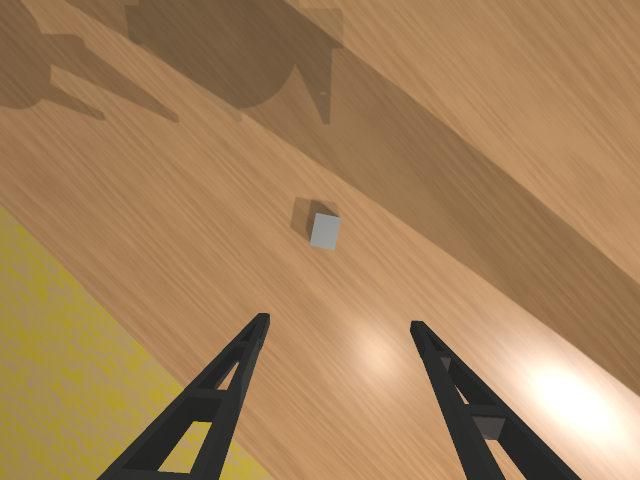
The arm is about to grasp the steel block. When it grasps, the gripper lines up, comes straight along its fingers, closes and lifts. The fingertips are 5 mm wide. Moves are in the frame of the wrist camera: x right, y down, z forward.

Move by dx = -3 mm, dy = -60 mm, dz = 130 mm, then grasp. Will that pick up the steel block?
No

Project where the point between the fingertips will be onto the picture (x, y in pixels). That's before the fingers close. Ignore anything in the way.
(325, 209)

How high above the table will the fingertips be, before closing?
8 mm

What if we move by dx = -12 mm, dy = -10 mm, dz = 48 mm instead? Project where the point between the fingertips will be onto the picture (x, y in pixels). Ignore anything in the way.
(312, 278)

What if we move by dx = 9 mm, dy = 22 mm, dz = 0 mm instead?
(361, 376)

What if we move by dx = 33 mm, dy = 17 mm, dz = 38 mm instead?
(395, 331)

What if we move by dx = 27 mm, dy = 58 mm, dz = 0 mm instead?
(406, 467)
